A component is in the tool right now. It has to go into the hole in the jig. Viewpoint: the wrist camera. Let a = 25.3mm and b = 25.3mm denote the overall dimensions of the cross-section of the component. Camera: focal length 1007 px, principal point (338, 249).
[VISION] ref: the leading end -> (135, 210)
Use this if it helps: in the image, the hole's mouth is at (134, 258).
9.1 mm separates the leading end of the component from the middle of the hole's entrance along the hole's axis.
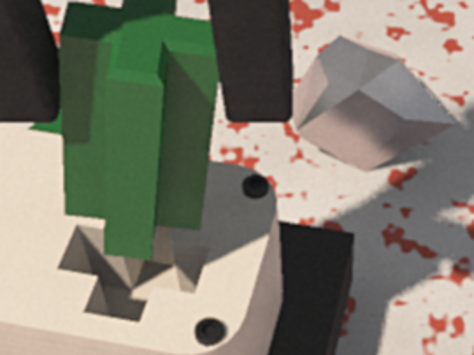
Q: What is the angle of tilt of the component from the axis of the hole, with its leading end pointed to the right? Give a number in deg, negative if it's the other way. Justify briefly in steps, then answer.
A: Leading end at (135, 210)
30 mm back along its center line: (141, 94)
If it were straight, that would be at (109, 101)
The difference has a component of 33.0 px to the right
At about 6.0 px/mm, that's 33.0 / 6.0 = 5.5 mm
Its back end leans asin(5.5 / 30) = 11° that way, so its leading end points to the left
=> -11
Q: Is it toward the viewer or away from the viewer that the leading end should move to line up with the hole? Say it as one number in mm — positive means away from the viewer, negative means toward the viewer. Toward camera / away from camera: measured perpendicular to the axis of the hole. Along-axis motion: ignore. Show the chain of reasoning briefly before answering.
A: Leading end at (135, 210), hole at (134, 258)
Gap along the axis ≈ 9.1 mm
Pushed straight in, it lands at (142, 237)
Its miss has a component of 17.9 px away from the viewer
Scale that way ≈ 4.05 px/mm
Offset = 17.9 / 4.05 = 4.4 mm
=> -4.4
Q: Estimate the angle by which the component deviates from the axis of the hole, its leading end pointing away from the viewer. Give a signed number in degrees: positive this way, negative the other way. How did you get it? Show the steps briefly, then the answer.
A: If it were straight, the component would be seen about 39° from end-on
It's seen about 41° from end-on
Its back end leans 41 - 39 = 2° away from the viewer, so its leading end points toward the viewer
=> -2
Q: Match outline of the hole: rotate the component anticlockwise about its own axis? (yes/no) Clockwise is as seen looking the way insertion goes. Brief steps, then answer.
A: Across its leading end, its midline runs from (74, 203) to (195, 217)
Matched to the hole, that would run from (77, 194) to (193, 225)
So it's rolled about 11° anticlockwise
=> no
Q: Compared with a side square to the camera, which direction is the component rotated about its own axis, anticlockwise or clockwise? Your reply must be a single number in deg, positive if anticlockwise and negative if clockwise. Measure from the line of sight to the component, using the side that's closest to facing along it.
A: -5
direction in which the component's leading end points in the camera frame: [-0.19, 0.62, 0.76]
